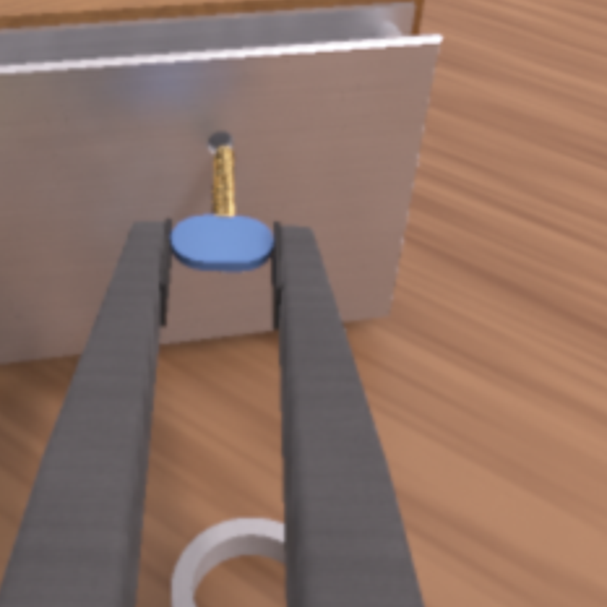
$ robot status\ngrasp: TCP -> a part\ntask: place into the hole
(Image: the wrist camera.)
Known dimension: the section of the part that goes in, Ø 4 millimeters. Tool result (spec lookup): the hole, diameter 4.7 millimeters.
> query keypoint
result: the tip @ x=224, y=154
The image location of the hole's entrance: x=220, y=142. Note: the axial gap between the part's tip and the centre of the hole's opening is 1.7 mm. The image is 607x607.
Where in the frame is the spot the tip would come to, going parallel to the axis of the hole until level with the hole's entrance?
x=222, y=149

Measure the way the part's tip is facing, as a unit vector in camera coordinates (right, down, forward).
[0.02, -0.66, 0.75]

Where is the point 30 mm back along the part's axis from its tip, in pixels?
x=221, y=259

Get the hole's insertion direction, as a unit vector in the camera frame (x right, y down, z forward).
[-0.19, -0.63, 0.75]

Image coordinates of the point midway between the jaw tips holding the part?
x=222, y=240

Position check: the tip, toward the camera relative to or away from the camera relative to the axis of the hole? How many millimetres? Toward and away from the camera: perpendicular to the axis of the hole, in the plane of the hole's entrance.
Away, 1.8 mm
